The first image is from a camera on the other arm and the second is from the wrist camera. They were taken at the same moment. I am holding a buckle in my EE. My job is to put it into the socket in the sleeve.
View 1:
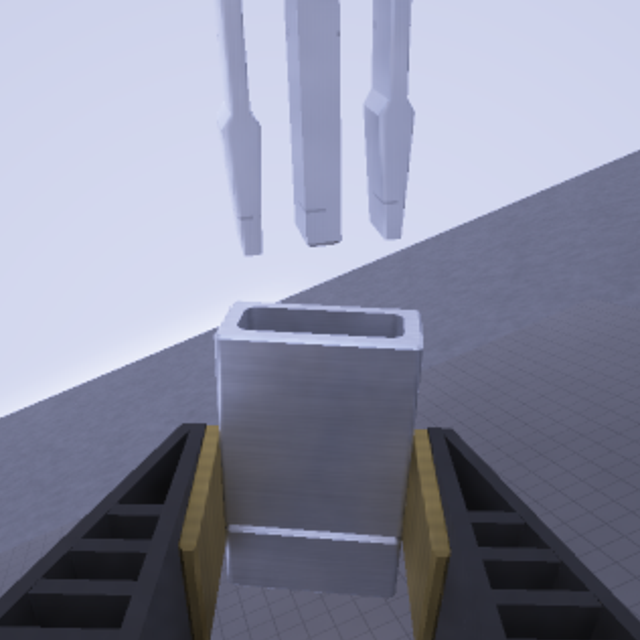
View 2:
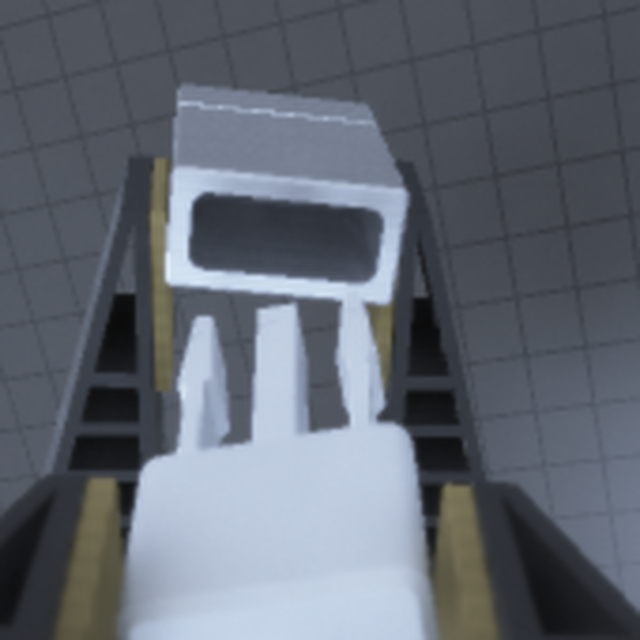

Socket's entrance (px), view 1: [321, 321]
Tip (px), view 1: [317, 236]
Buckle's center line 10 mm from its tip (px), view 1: [314, 131]
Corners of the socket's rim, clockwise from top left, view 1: [246, 306], [404, 314], [404, 338], [234, 329]
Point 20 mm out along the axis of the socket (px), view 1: [327, 134]
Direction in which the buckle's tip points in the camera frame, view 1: [0.04, 0.78, 0.63]
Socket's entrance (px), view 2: [285, 239]
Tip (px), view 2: [283, 333]
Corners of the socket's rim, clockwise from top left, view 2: [192, 190], [386, 209], [375, 285], [186, 268]
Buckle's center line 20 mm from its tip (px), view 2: [281, 445]
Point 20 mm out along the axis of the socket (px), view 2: [297, 312]
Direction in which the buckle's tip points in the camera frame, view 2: [0.00, -0.61, 0.79]
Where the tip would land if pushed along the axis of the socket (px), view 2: [277, 292]
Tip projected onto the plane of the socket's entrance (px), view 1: [315, 339]
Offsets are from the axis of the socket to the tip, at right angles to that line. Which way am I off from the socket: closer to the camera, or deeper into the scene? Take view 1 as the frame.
Closer to the camera.
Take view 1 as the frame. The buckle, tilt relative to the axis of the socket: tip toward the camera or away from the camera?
Away
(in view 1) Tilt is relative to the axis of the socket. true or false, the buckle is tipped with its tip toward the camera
false
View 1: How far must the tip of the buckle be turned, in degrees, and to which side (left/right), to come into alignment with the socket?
3 degrees, left
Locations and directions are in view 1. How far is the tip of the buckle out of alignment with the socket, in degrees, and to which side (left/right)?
3 degrees, right
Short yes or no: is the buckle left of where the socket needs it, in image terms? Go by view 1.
Yes
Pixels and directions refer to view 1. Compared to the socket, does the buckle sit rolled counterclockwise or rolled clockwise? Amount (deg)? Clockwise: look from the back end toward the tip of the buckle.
17° counterclockwise
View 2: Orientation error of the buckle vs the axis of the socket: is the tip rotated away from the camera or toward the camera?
Toward
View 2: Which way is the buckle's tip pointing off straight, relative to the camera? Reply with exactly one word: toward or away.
toward
